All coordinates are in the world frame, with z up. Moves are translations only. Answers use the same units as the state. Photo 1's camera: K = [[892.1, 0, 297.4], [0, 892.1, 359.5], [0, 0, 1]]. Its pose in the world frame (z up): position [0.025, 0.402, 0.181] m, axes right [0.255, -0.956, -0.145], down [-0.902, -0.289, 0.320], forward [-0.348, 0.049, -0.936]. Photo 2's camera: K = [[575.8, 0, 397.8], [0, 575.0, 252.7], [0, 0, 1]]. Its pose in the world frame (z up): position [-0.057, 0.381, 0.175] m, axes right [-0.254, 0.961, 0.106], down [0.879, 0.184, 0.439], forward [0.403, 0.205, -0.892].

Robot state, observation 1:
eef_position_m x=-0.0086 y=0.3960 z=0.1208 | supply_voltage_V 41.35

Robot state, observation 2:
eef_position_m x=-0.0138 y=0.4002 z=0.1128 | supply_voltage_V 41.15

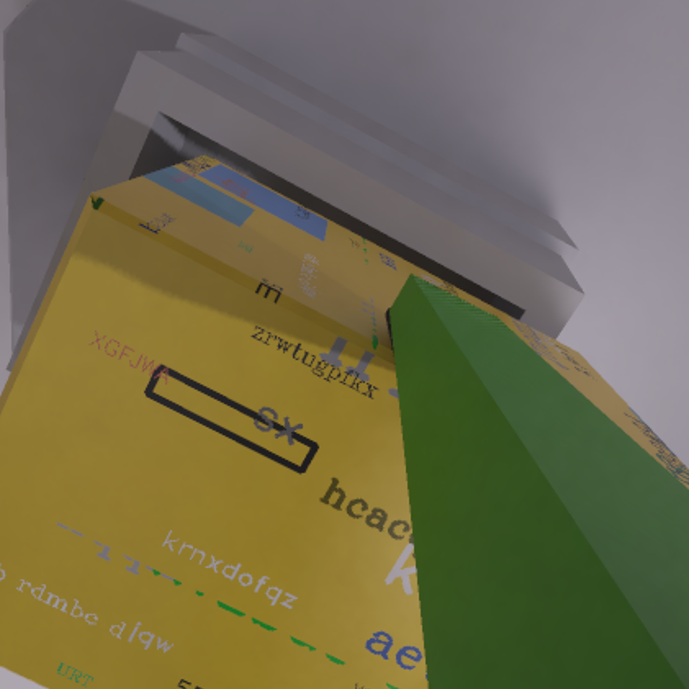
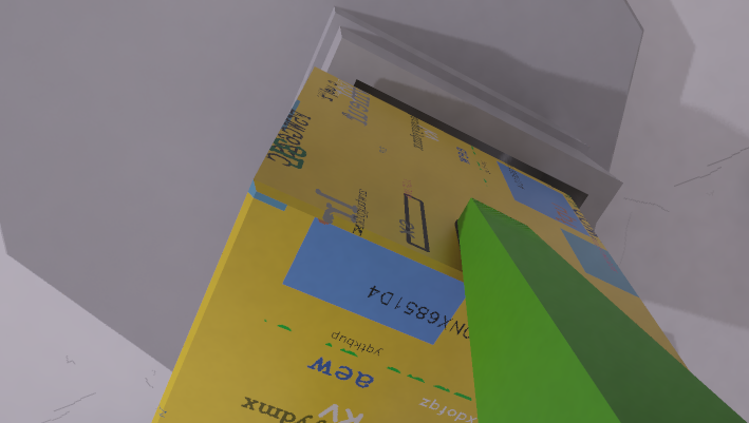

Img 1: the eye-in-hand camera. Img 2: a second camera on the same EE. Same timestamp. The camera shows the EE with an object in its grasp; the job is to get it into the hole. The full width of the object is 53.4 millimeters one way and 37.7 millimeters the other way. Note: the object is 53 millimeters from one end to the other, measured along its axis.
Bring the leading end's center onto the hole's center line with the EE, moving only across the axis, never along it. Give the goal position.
x=-0.0117 y=0.4085 z=0.1128
